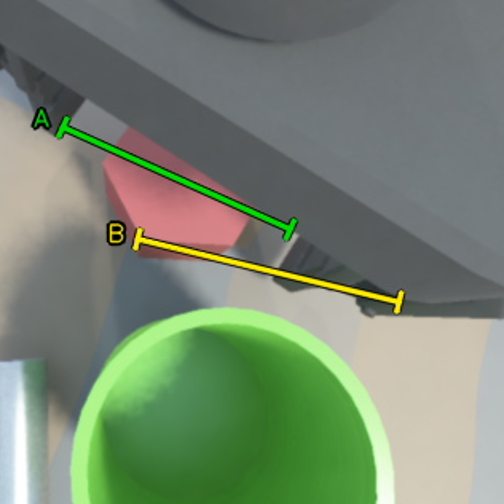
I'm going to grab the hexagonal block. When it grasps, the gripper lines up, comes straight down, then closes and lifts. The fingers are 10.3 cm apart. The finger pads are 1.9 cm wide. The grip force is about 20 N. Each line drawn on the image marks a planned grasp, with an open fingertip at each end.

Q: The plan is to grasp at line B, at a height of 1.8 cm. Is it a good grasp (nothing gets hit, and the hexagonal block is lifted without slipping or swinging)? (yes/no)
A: no
